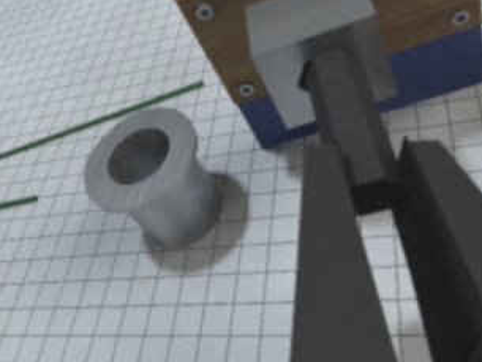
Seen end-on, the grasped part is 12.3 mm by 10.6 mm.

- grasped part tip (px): (333, 69)
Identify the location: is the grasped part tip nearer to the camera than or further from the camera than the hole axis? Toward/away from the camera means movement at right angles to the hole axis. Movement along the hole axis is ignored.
nearer
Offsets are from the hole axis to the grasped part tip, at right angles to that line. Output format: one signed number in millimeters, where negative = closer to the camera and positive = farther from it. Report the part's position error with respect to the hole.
-2
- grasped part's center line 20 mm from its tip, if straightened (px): (352, 139)
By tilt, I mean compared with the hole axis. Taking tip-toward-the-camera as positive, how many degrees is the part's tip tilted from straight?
3 degrees
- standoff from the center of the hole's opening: 0 mm
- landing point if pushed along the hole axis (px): (332, 67)
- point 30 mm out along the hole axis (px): (357, 189)
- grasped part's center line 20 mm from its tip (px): (355, 142)
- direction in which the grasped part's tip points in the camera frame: [-0.07, -0.74, 0.67]
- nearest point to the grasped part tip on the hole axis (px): (327, 78)
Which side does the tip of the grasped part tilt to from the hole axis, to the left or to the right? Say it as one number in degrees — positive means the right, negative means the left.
-1
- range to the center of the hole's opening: 12.4 cm
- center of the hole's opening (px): (327, 76)
